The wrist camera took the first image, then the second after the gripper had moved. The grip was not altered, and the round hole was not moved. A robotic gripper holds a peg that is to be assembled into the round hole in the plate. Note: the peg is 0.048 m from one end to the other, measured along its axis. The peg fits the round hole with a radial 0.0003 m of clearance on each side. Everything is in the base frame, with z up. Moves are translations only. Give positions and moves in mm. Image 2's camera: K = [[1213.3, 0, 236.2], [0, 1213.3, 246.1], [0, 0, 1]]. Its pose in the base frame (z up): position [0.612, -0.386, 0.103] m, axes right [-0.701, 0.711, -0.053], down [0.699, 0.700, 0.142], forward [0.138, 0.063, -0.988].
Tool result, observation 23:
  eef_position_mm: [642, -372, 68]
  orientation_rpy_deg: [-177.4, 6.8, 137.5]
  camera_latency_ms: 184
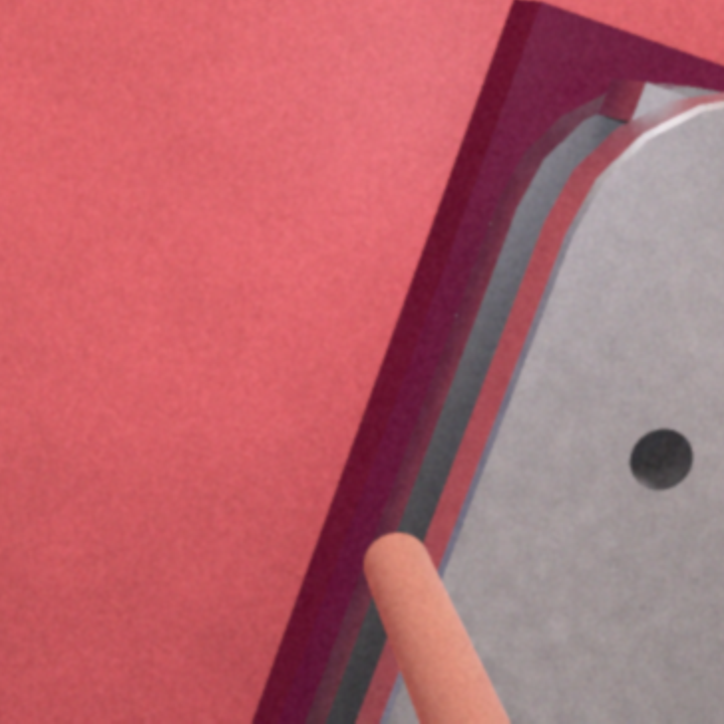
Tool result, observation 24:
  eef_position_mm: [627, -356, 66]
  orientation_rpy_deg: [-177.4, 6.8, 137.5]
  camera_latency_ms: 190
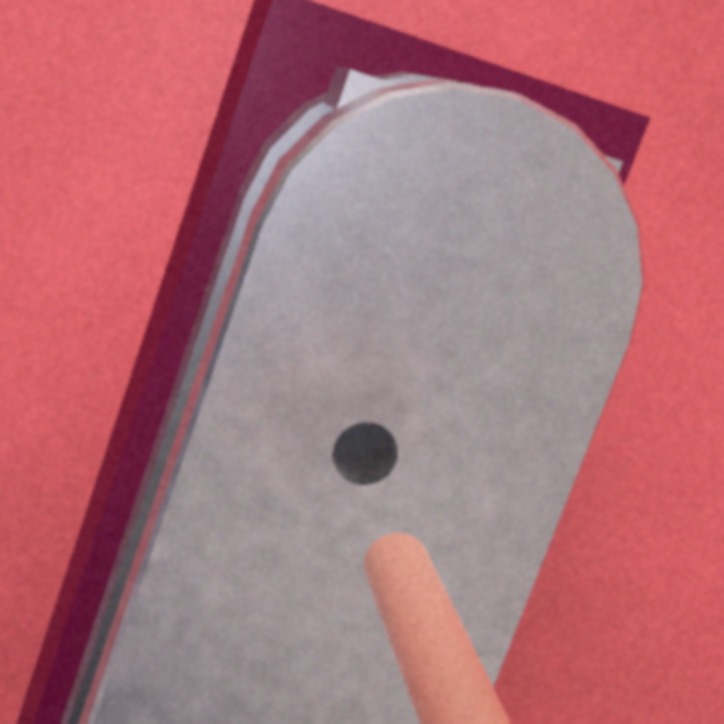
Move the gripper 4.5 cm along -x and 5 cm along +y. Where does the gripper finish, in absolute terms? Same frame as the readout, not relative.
[582, -306, 66]
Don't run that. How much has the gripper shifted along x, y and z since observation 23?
[-15, 16, -2]
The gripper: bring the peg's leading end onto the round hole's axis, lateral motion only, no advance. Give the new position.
[625, -359, 66]
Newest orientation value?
[-177.4, 6.8, 137.5]
